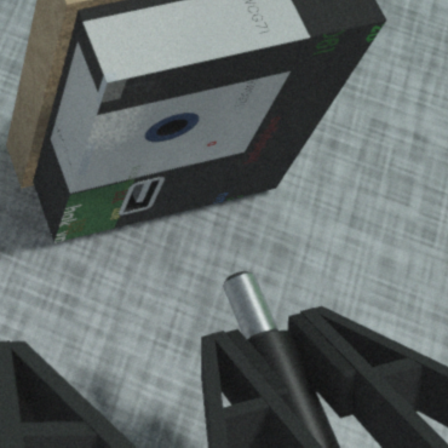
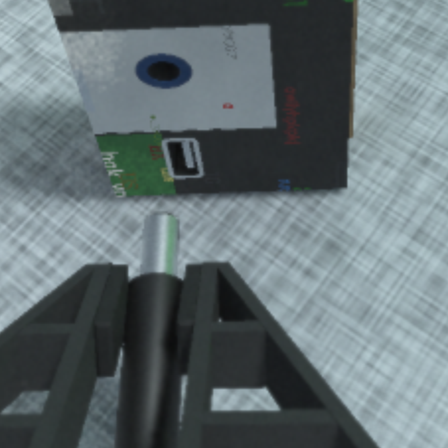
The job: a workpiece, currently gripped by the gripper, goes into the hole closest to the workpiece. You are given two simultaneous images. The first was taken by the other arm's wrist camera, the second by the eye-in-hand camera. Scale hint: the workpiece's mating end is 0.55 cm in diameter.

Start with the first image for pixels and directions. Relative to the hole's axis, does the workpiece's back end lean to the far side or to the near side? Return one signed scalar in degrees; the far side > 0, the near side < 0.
0

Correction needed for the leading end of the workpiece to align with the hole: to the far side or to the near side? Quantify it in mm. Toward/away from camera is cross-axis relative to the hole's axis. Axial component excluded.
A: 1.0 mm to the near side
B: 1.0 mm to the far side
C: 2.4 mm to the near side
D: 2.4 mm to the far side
C

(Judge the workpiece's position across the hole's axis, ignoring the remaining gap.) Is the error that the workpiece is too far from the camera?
Yes
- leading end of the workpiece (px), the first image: (236, 275)
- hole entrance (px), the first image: (171, 127)
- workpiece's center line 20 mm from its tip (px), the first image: (288, 396)
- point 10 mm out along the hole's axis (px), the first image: (193, 179)
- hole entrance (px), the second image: (163, 71)
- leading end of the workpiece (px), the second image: (162, 217)
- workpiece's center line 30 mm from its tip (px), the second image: (148, 421)
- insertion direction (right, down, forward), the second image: [-0.01, -0.76, 0.65]
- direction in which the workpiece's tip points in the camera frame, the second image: [-0.01, -0.76, 0.65]
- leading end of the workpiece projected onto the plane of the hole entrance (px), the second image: (172, 78)
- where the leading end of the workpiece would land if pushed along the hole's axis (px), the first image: (175, 131)
